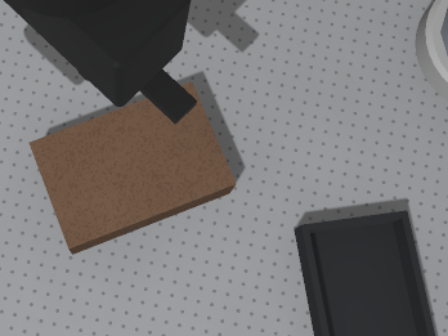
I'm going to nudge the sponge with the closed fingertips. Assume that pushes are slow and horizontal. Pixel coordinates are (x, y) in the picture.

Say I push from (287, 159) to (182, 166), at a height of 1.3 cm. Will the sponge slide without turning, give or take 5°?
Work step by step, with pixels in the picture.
In the picture, it goes mostly left.
The center of mass is at (131, 168).
The push's line passes through the center of mass.
Pushing left, through the center of mass, slides it with almost no turn.
Answer: Yes.
